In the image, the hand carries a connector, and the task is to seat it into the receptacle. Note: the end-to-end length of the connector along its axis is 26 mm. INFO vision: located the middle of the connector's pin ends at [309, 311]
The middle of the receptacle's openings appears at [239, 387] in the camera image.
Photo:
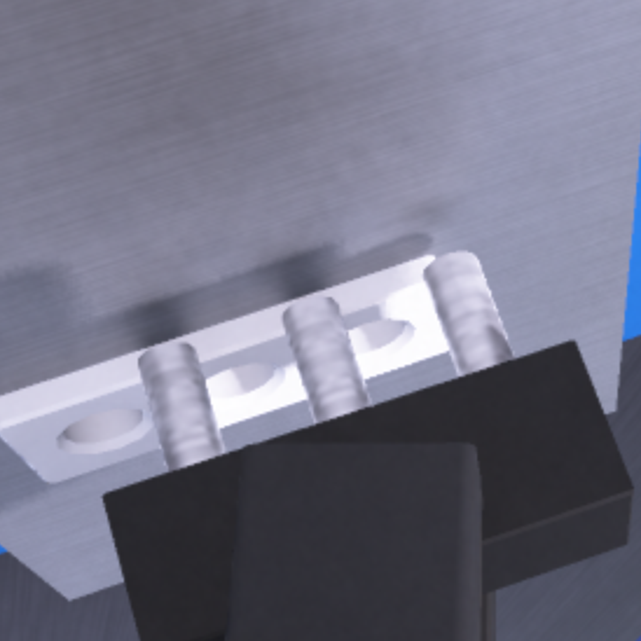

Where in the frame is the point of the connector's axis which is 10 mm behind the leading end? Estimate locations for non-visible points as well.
[345, 418]
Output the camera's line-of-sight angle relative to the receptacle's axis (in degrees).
66 degrees
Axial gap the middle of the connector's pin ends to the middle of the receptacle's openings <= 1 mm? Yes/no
Yes
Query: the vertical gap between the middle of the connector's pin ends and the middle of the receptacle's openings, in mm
0.4 mm
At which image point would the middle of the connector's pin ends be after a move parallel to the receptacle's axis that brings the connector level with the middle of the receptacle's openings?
[308, 308]
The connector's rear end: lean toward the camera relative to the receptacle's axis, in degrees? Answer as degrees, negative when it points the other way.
+1
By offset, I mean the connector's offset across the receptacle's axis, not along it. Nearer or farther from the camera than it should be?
nearer
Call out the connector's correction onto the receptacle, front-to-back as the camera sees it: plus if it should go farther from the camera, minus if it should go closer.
+10.8 mm
